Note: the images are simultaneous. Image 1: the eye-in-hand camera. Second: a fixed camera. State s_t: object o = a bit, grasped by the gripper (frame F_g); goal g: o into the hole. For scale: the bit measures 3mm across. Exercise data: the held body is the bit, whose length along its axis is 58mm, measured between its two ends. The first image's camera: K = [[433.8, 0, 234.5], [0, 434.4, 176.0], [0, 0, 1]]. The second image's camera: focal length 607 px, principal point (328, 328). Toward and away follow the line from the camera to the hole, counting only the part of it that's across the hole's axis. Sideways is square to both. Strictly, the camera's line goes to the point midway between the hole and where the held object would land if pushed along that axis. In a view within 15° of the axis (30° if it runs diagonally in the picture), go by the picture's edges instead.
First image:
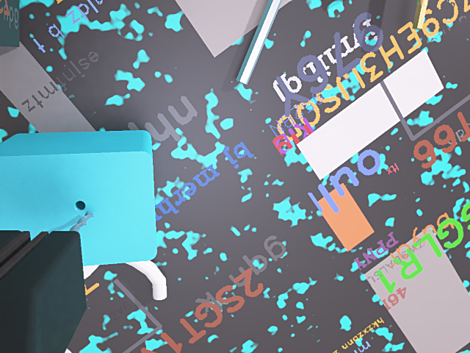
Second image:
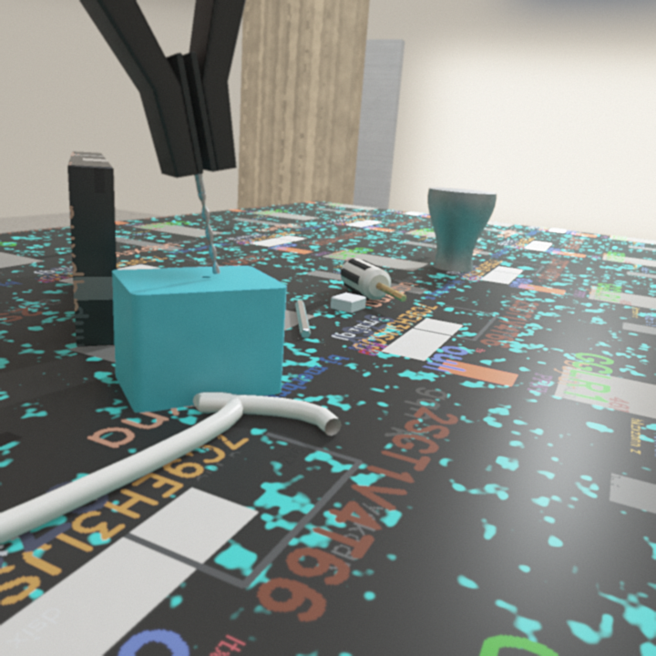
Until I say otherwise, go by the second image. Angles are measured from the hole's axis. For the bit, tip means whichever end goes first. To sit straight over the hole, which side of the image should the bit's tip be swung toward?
Left
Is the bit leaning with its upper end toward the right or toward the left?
Its upper end is leaning toward the left.
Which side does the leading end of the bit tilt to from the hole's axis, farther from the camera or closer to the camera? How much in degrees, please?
Farther, 3 degrees
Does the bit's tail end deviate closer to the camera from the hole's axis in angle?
Yes
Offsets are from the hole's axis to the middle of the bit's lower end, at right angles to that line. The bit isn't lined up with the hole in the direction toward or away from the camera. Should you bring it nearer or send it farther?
Farther
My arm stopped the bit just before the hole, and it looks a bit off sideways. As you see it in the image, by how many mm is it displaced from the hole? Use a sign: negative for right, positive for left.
-4.2 mm
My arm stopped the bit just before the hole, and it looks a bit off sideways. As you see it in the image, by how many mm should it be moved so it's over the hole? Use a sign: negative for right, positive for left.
+4.2 mm
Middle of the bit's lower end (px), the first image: (90, 214)
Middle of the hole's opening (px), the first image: (80, 205)
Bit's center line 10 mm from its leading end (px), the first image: (80, 224)
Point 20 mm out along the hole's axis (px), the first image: (70, 227)
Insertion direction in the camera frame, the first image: [-0.19, -0.27, 0.94]
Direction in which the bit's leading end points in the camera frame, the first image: [0.01, -0.27, 0.96]
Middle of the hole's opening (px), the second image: (205, 276)
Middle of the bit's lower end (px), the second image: (216, 273)
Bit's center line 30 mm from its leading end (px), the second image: (202, 198)
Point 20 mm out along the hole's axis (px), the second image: (206, 226)
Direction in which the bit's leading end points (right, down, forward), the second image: [0.11, 0.92, 0.37]
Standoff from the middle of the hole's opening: 1.9 mm
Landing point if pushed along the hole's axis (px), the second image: (216, 278)
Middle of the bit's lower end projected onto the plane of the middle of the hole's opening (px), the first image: (91, 212)
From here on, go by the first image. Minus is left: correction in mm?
-4.3 mm
